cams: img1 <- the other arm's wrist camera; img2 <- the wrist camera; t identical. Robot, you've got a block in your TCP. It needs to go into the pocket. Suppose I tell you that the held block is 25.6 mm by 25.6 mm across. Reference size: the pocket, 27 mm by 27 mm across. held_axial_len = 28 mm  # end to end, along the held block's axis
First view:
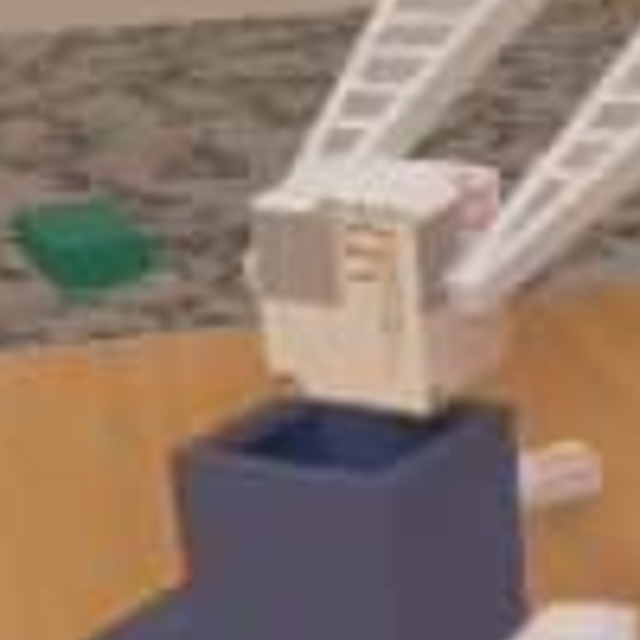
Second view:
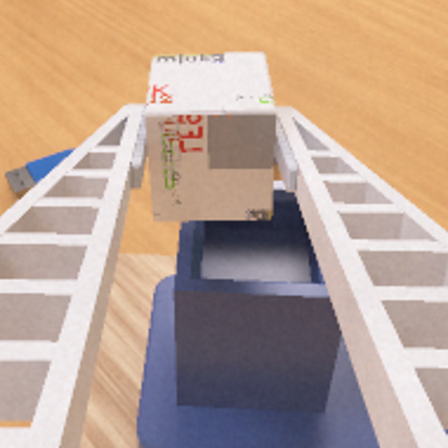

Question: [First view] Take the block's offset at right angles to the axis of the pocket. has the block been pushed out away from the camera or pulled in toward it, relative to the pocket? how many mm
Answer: pulled in toward the camera, 9.1 mm
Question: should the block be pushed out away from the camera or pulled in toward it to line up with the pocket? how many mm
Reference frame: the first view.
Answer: pushed out away from the camera, 9.1 mm
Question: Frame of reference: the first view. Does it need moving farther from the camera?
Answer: Yes.
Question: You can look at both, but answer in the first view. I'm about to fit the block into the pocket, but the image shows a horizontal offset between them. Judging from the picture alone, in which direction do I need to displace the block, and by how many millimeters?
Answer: Left, 7.9 mm.
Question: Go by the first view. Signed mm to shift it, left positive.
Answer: 7.9 mm
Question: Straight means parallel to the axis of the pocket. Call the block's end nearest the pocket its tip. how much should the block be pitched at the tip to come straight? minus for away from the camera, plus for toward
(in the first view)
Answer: +3.1°
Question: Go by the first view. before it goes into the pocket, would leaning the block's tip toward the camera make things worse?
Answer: no
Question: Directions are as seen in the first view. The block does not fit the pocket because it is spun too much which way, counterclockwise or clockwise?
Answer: counterclockwise
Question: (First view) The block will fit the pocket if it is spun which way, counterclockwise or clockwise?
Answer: clockwise
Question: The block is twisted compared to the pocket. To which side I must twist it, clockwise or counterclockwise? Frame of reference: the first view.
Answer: Clockwise
